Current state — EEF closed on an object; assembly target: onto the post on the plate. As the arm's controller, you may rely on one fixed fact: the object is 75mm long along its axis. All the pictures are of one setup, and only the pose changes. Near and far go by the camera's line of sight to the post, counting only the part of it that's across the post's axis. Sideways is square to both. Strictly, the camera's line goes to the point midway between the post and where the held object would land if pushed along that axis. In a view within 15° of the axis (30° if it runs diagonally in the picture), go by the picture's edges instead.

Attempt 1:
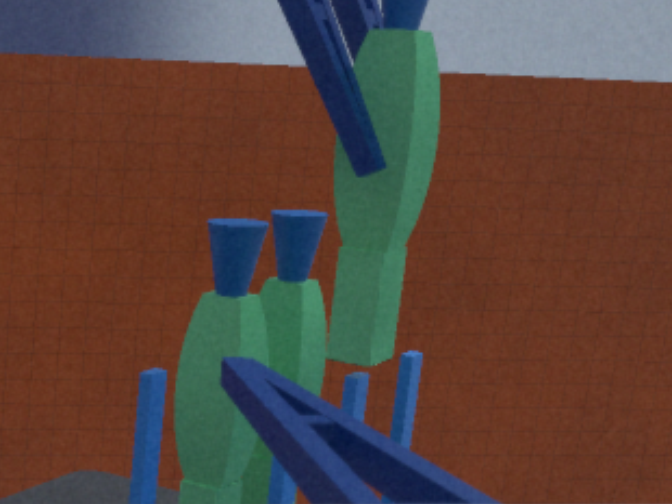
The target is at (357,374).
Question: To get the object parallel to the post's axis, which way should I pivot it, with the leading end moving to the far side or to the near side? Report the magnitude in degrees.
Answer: 0 degrees

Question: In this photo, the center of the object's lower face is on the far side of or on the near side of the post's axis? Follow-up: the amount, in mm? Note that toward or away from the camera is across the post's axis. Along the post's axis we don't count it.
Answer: 0.0 mm
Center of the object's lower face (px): (359,359)
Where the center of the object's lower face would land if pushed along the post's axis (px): (357,374)

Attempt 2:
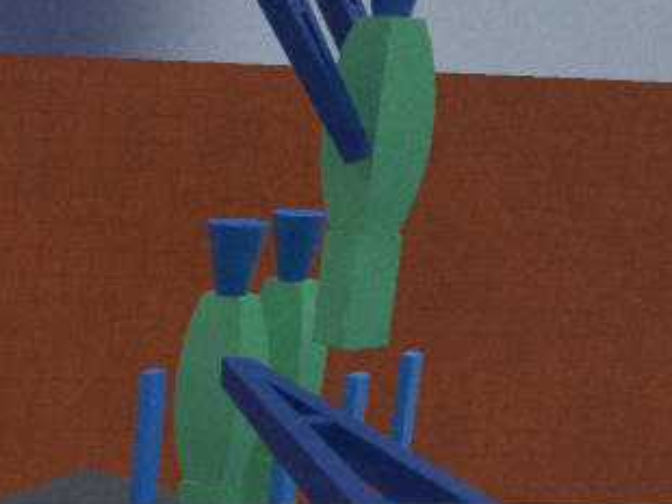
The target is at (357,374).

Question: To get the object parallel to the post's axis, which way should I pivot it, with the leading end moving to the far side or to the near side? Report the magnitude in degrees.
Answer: Far side, 1 degree

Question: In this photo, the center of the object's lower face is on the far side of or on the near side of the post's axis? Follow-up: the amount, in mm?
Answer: Far side, 2.3 mm
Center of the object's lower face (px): (349,344)
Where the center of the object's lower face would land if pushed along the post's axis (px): (345,371)

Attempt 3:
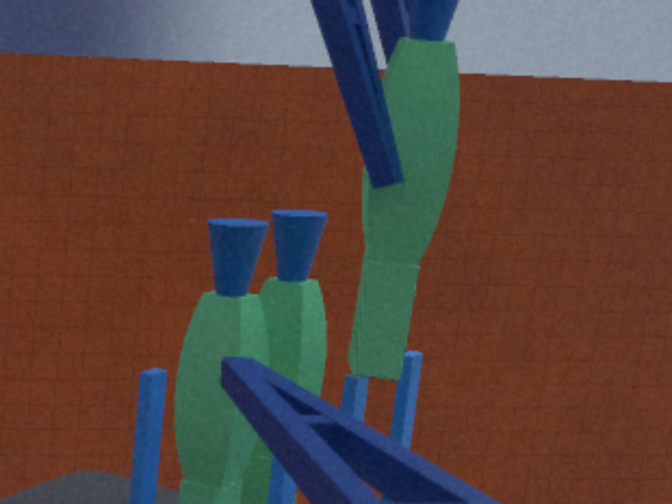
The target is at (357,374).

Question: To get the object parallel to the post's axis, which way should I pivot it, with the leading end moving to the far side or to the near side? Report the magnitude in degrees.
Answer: Near side, 3 degrees

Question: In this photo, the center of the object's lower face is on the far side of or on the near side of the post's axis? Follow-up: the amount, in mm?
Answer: Near side, 1.5 mm
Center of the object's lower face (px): (373,370)
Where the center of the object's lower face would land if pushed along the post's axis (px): (372,378)

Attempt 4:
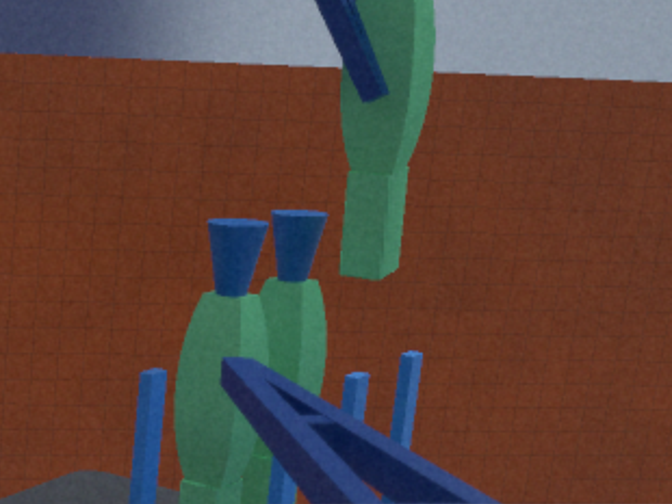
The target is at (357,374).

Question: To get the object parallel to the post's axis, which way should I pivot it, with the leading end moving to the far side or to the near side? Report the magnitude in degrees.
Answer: Near side, 6 degrees

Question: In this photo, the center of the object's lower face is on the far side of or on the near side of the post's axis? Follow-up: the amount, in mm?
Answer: Far side, 28.5 mm
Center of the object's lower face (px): (368,272)
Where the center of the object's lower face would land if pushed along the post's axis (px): (359,346)

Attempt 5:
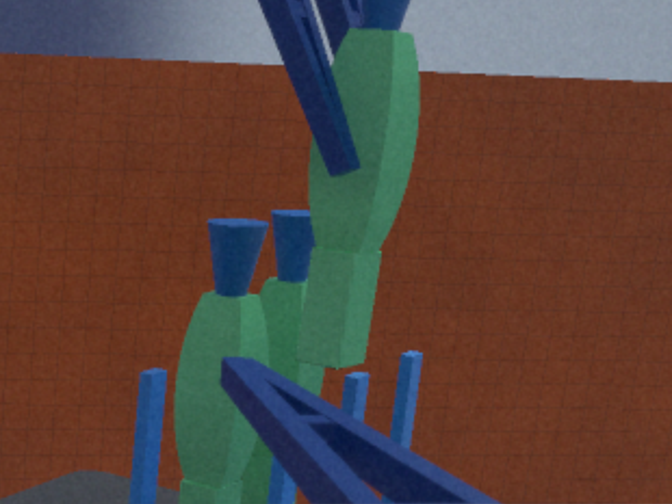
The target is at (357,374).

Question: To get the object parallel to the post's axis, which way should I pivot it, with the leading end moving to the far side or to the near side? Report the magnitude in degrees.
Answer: Far side, 1 degree

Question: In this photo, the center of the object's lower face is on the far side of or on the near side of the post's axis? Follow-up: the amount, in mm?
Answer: Near side, 4.4 mm
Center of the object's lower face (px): (329,362)
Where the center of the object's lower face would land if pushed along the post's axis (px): (328,376)

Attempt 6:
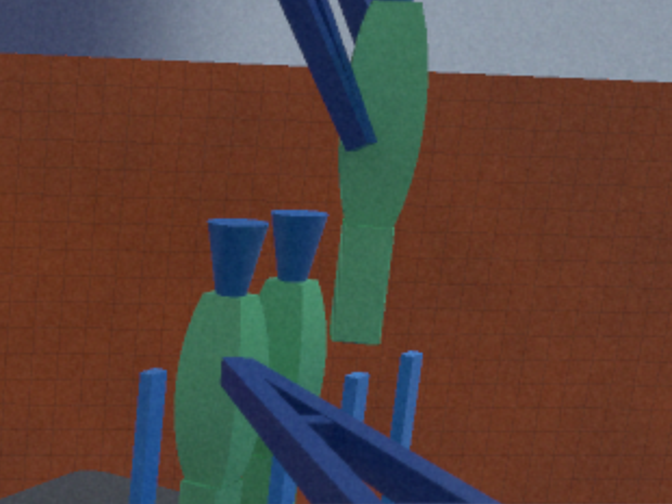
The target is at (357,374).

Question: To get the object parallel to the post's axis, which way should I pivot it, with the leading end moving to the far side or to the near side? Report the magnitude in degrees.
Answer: 0 degrees

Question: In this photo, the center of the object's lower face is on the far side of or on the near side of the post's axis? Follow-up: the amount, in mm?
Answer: Near side, 3.5 mm
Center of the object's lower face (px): (353,337)
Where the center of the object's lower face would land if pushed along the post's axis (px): (348,377)

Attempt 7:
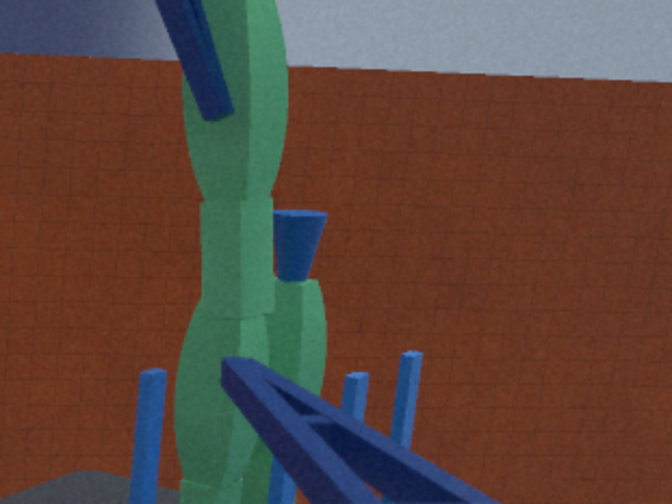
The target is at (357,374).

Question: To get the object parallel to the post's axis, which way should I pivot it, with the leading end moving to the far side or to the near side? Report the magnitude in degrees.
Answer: Far side, 4 degrees

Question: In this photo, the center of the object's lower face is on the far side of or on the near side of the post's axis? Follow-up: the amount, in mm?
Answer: Near side, 11.4 mm
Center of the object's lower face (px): (238,316)
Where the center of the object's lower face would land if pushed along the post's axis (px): (232,374)

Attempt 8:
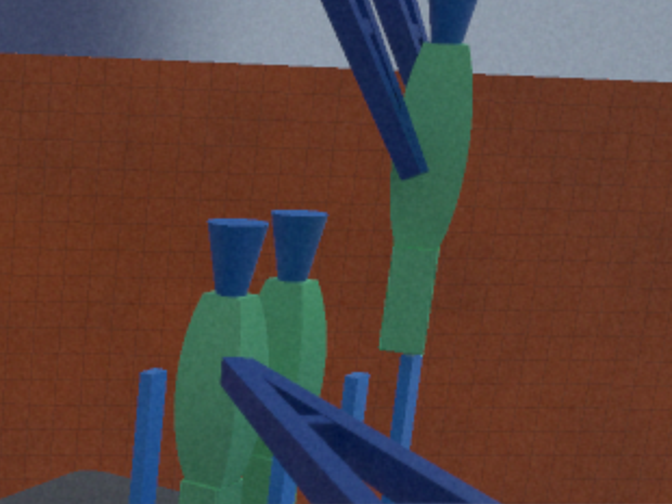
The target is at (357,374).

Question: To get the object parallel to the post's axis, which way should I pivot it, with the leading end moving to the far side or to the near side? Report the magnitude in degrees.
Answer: Near side, 3 degrees

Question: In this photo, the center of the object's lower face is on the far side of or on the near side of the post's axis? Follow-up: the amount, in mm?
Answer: Far side, 25.5 mm
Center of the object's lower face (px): (401,346)
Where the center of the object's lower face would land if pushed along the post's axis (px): (401,353)
